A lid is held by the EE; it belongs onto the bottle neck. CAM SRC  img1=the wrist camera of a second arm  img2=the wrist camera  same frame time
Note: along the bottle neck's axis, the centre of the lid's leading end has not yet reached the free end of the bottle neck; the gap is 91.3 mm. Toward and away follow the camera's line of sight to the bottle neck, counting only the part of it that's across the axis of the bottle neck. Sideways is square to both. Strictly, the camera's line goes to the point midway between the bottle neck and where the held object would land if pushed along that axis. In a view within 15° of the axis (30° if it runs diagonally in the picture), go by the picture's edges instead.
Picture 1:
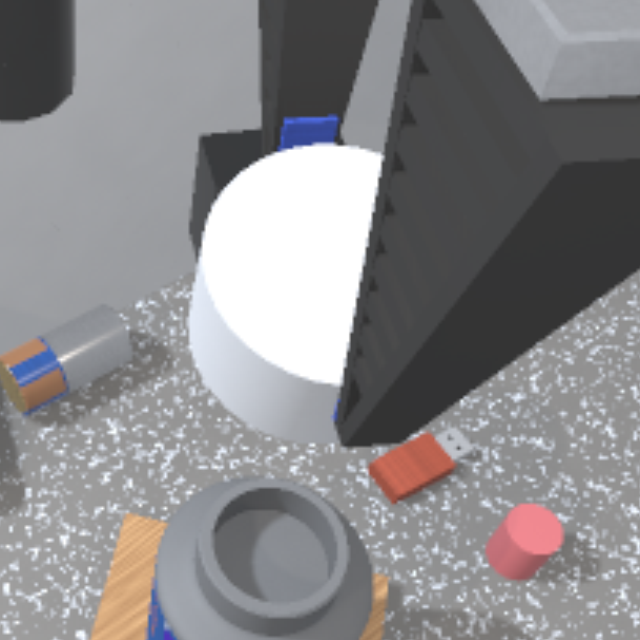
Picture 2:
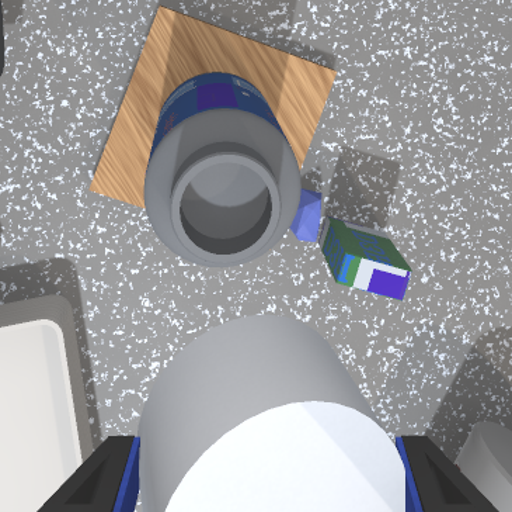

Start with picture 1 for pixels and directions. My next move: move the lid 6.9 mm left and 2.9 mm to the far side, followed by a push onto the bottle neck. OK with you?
Not yet. That move goes the wrong way. Swing the lid's rear end 4° left and 9° to the far side, pivoting on its leading end. Shift the lid 6.9 mm right and 2.9 mm to the far side. Then slide it straight on.
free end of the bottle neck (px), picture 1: (274, 543)
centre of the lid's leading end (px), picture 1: (308, 330)
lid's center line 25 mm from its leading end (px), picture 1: (338, 260)
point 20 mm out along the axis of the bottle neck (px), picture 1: (287, 508)
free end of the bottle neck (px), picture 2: (226, 208)
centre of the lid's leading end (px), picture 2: (247, 423)
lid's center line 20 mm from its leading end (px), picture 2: (277, 508)
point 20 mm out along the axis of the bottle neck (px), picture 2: (229, 233)
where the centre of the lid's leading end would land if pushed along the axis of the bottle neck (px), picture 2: (224, 230)
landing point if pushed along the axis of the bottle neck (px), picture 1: (245, 544)
